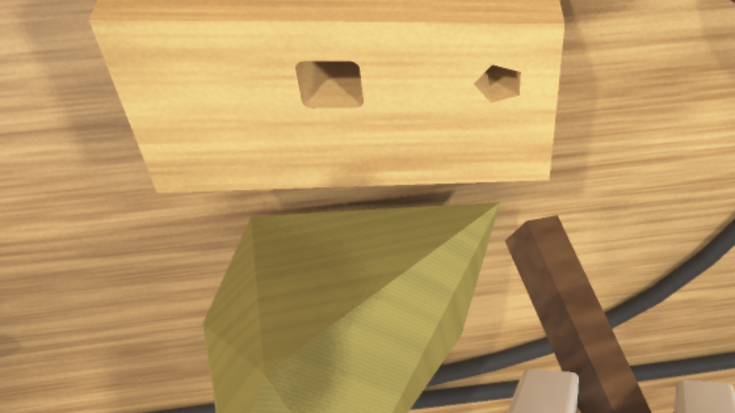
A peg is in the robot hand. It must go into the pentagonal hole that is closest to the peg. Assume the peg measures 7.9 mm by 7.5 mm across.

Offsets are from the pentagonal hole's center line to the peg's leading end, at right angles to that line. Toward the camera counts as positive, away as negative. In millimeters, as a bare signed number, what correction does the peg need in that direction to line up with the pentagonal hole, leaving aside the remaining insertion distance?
-4

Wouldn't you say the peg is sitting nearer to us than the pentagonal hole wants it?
Yes

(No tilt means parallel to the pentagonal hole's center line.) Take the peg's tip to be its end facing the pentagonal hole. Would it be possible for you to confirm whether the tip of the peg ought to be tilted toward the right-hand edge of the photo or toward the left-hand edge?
It ought to be tilted toward the right-hand edge.

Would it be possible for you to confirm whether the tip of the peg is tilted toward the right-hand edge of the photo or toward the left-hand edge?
It is tilted toward the left-hand edge.

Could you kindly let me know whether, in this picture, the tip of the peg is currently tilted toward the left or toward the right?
The tip is tilted toward the left.

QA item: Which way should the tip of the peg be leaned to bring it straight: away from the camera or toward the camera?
The tip should be leaned 17° away from the camera.

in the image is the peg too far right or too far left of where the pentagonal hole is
too far right
